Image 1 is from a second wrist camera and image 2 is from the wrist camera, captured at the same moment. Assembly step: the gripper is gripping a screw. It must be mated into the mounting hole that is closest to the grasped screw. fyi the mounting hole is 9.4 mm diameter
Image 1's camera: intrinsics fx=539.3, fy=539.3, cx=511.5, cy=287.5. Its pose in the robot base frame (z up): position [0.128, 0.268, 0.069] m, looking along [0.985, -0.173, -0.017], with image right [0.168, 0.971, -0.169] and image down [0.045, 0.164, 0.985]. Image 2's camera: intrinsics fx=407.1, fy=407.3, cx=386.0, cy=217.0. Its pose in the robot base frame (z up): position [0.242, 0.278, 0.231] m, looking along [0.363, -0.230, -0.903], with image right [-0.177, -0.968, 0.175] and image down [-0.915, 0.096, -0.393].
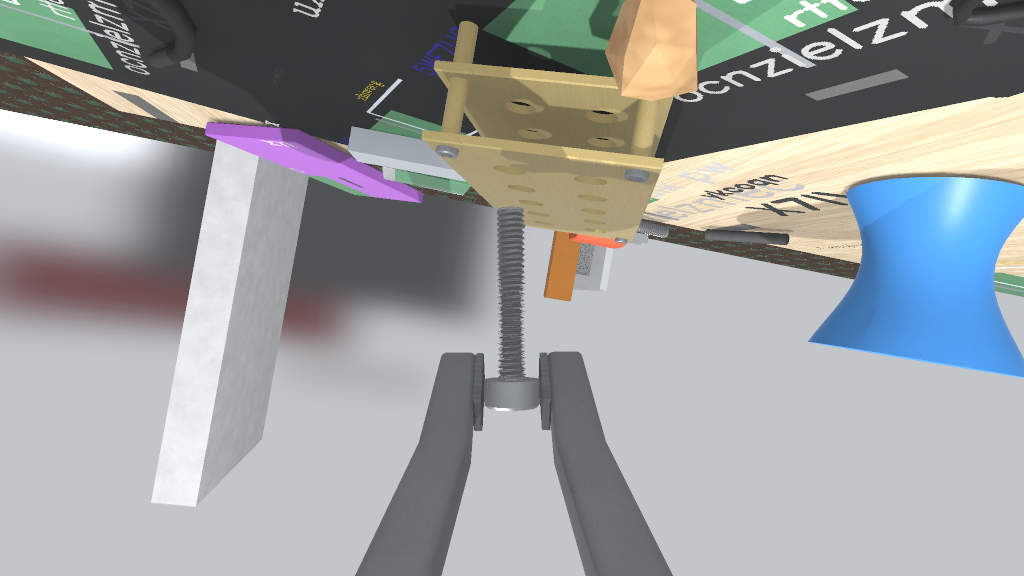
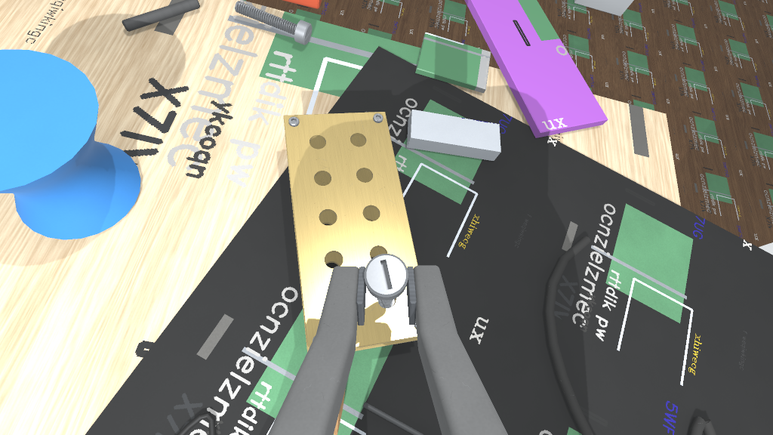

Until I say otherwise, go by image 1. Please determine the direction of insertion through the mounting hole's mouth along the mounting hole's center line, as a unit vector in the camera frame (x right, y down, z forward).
[0.17, -0.99, 0.02]
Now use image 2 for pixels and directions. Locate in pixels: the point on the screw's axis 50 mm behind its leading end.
(386, 277)
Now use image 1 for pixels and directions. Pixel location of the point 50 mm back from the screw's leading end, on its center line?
(511, 389)
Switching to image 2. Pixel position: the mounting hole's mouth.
(386, 298)
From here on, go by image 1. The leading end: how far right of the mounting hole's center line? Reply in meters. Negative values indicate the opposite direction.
0.0022
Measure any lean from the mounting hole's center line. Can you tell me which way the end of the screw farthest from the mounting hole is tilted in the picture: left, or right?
Right
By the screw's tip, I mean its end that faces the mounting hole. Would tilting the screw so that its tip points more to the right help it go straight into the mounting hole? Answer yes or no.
yes
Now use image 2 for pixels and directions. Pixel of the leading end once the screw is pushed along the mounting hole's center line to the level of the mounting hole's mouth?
(382, 305)
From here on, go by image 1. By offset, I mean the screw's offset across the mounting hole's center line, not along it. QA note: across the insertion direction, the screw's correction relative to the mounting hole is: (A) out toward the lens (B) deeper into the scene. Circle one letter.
B
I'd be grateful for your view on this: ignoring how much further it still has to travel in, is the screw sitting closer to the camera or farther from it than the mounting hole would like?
closer
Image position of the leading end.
(510, 209)
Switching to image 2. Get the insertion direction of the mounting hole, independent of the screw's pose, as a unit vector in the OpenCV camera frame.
[-0.18, 0.39, 0.90]
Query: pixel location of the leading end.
(386, 300)
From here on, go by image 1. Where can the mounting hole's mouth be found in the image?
(509, 170)
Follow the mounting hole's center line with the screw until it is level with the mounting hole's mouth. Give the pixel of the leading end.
(517, 168)
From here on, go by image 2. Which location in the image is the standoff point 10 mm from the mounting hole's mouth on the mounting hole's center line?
(390, 294)
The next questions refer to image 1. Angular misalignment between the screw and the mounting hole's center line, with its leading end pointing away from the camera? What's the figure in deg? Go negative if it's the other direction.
3
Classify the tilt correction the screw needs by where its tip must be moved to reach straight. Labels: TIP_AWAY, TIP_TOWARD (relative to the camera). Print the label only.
TIP_TOWARD
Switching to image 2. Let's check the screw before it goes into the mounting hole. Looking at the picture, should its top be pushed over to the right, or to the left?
Right
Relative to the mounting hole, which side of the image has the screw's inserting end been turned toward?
Right
